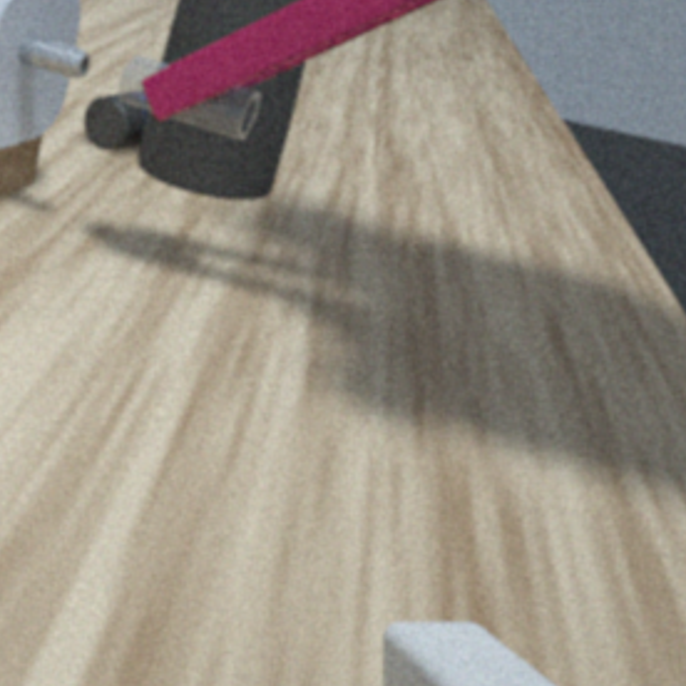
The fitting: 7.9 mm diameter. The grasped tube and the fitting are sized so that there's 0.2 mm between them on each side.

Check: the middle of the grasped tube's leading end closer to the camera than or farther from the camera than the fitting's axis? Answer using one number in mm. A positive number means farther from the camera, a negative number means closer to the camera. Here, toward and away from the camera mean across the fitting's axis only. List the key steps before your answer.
Leading end at (129, 78), fitting at (84, 66)
Gap along the axis ≈ 12.2 mm
Pushed straight on, it lands at (84, 65)
Its miss has a component of 0.1 px farther from the camera
Scale that way ≈ 1.86 px/mm
Offset = 0.1 / 1.86 = 0.1 mm
So: 0.1

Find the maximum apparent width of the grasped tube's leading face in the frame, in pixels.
48 px

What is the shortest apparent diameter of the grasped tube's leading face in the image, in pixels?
17 px

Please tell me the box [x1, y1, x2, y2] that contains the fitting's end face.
[77, 53, 91, 78]

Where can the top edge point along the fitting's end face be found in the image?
(88, 53)

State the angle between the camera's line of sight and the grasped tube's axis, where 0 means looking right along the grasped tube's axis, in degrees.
69°

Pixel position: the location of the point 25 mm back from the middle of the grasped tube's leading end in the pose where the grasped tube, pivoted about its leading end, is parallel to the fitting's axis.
(228, 107)
